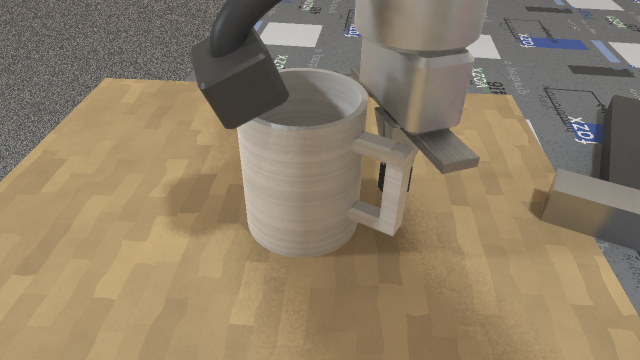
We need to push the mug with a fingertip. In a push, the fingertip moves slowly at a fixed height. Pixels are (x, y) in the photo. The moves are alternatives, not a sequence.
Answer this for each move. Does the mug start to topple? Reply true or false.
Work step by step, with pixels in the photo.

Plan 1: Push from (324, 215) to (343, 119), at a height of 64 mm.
Center of mass: (311, 173)
The push is 64 mm up, and the edge of the base is 38 mm past the center of mass.
Tipping takes table friction over about 0.6, and most tables have less.
Answer: false

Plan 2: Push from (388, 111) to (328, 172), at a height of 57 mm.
Center of mass: (311, 173)
The push is 57 mm up, and the edge of the base is 35 mm past the center of mass.
Tipping takes table friction over about 0.6, and most tables have less.
Answer: false
